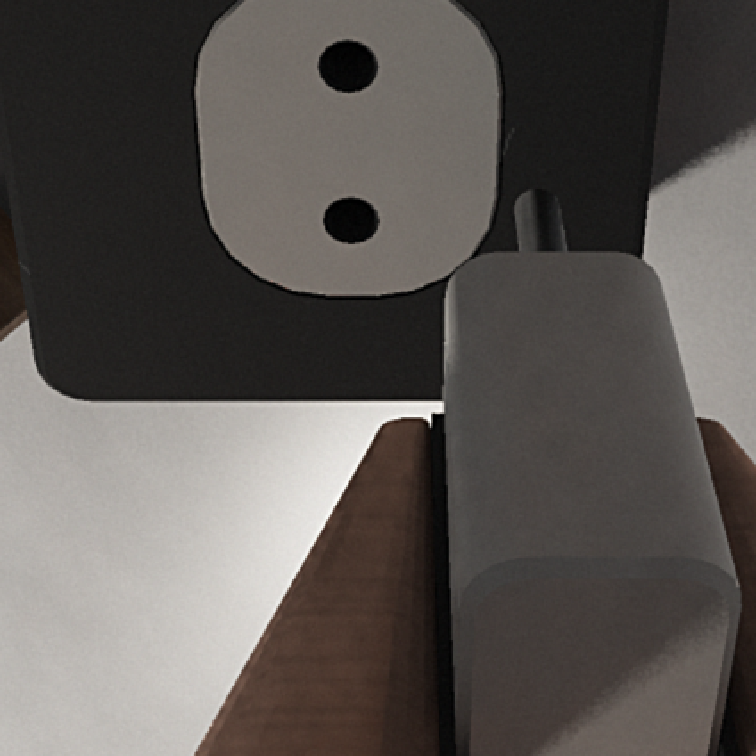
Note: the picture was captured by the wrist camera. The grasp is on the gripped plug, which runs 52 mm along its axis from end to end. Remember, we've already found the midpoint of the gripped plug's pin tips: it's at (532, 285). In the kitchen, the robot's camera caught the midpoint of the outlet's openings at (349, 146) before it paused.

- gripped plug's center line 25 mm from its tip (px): (555, 463)
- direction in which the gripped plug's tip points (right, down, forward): [0.00, -0.50, 0.86]
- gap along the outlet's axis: 15 mm
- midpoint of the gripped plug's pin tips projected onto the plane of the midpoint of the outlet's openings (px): (520, 199)
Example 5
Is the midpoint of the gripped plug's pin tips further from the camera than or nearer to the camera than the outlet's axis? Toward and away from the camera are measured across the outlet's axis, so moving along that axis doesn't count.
further
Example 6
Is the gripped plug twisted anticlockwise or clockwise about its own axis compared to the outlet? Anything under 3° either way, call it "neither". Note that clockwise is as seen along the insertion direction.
neither
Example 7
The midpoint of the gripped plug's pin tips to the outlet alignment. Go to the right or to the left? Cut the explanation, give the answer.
left
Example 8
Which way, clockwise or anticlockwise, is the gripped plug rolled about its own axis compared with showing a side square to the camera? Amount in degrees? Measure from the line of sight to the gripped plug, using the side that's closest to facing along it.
8.6° clockwise
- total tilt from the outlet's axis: 0.0°
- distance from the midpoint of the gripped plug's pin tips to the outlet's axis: 20 mm
